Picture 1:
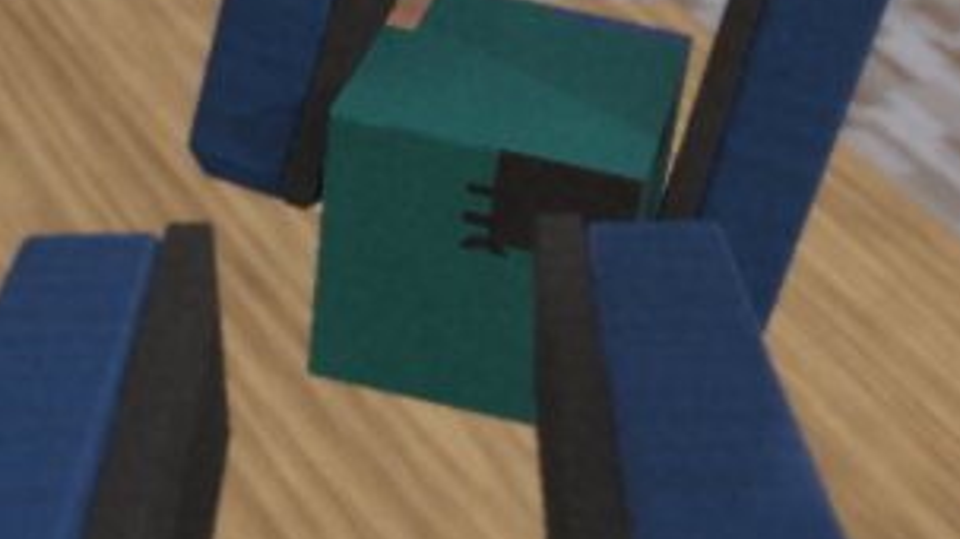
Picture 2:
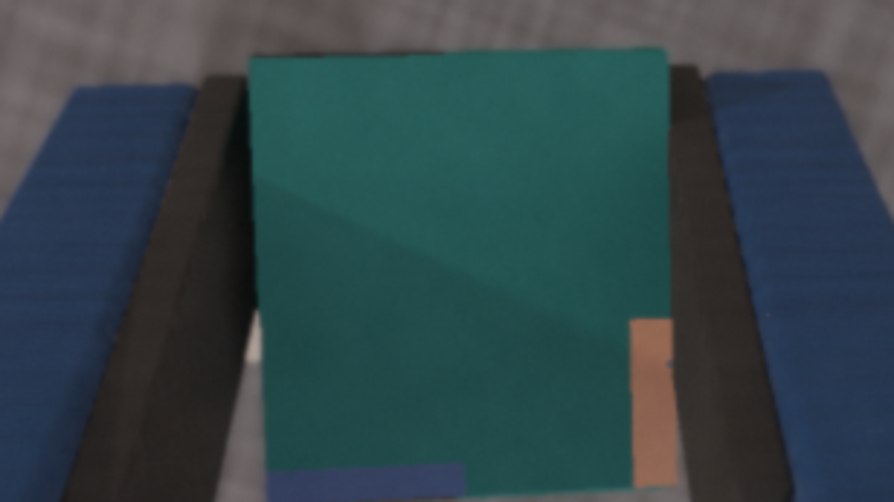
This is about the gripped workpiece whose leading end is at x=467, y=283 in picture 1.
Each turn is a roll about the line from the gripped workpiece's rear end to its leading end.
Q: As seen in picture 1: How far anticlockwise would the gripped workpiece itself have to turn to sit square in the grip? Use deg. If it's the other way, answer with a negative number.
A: -6.2
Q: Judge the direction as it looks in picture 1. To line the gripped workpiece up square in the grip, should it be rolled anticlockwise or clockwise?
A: clockwise
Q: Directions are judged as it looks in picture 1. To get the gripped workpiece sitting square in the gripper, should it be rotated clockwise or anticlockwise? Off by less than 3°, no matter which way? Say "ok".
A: clockwise
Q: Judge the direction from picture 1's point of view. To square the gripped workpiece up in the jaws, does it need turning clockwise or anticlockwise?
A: clockwise
